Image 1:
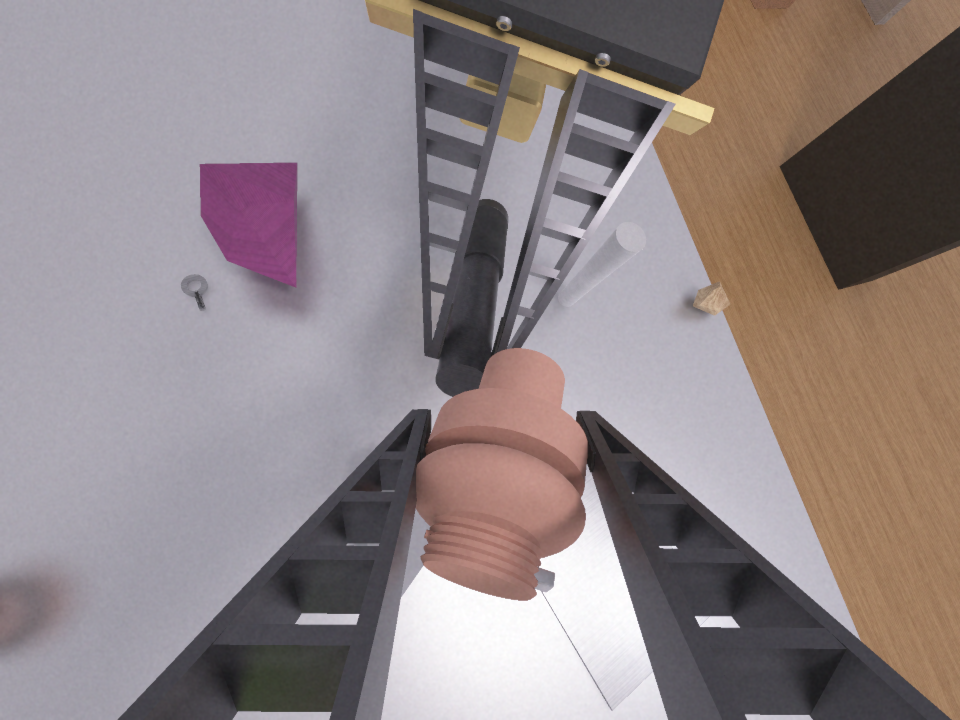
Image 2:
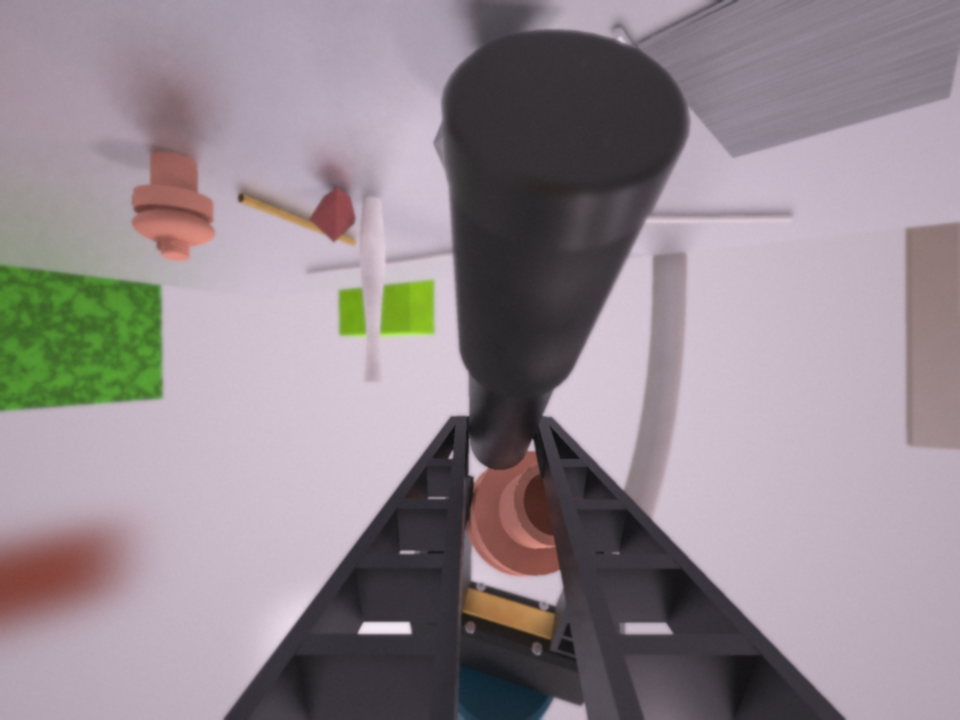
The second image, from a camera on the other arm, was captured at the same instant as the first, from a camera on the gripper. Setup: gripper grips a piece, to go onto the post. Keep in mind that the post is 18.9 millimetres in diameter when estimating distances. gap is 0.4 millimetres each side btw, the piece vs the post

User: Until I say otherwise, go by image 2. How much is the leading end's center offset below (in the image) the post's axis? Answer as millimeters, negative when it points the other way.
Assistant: 18.1
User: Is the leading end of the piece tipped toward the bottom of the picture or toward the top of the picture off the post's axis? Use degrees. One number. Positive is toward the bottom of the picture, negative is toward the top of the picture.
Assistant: 1.8
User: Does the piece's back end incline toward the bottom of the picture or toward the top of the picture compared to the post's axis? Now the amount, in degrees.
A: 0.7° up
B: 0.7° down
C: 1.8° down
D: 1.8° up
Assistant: D
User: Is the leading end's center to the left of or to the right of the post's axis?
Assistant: right
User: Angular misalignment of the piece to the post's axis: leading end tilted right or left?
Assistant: right
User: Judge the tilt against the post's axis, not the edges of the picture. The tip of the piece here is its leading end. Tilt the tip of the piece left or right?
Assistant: Left
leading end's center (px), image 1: [524, 376]
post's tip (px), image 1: [461, 382]
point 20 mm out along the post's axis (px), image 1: [454, 429]
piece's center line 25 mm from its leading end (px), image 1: [509, 440]
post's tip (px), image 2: [499, 440]
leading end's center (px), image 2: [553, 502]
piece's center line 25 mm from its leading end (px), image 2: [532, 510]
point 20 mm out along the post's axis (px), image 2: [496, 455]
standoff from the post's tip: 6.4 mm
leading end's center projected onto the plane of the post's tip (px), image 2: [557, 499]
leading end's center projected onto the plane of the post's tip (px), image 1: [524, 362]
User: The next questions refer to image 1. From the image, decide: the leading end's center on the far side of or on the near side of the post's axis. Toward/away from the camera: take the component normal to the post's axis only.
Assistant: near side
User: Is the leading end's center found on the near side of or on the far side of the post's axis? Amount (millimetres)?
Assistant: 13.7 mm to the near side
